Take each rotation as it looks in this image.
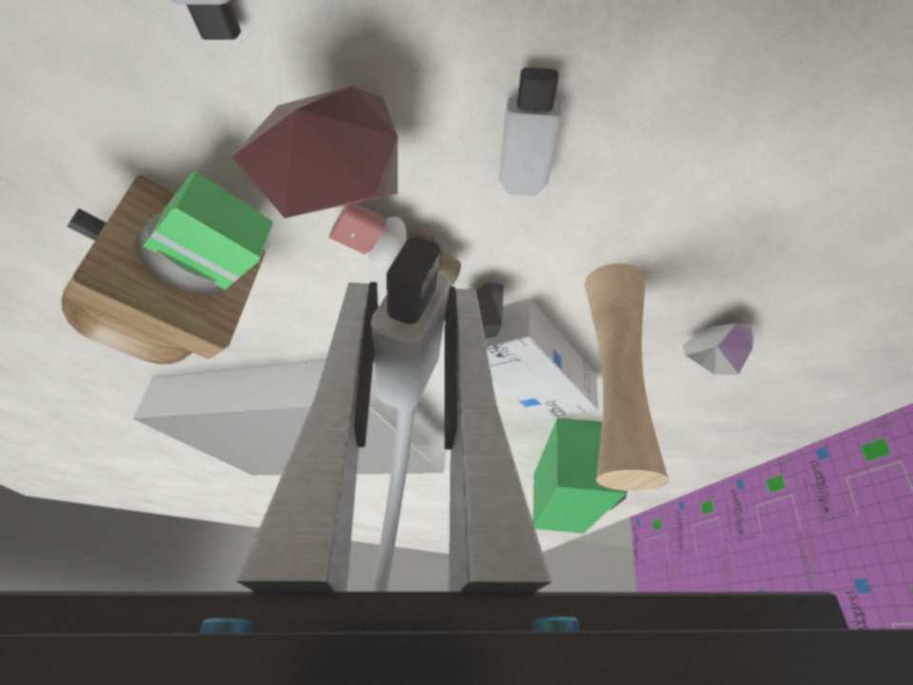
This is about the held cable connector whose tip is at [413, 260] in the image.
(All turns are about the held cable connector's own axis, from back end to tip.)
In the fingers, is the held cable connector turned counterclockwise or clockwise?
clockwise

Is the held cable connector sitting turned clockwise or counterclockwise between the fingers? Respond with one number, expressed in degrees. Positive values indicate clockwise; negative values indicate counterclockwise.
21
